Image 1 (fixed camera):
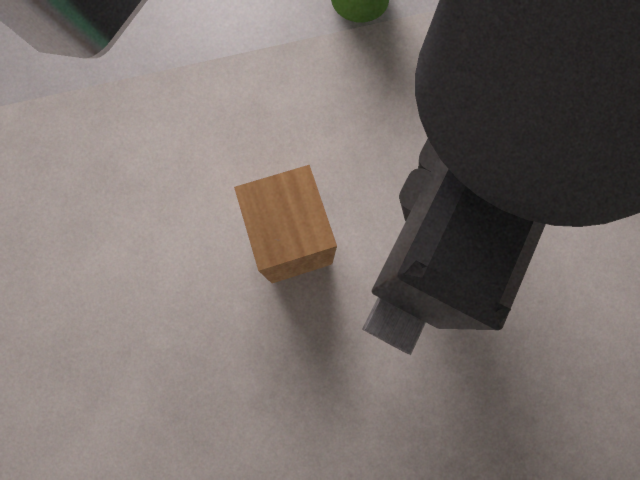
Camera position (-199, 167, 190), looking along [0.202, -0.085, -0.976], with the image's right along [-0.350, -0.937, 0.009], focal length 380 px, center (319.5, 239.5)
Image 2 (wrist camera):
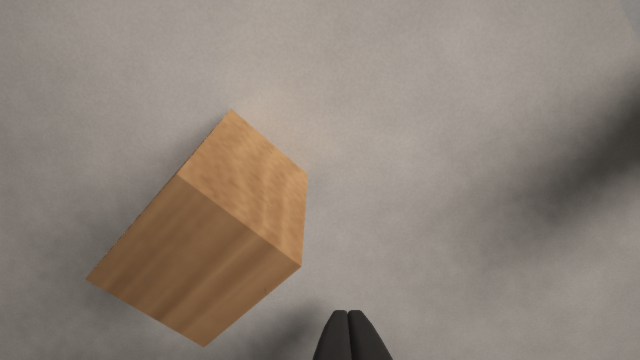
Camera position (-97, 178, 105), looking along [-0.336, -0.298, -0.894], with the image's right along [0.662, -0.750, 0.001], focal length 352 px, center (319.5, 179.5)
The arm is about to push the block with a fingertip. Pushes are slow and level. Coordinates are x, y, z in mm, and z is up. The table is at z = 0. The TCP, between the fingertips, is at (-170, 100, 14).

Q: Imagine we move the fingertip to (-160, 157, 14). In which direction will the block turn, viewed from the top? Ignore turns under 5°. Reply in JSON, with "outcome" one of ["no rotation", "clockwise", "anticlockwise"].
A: {"outcome": "clockwise"}
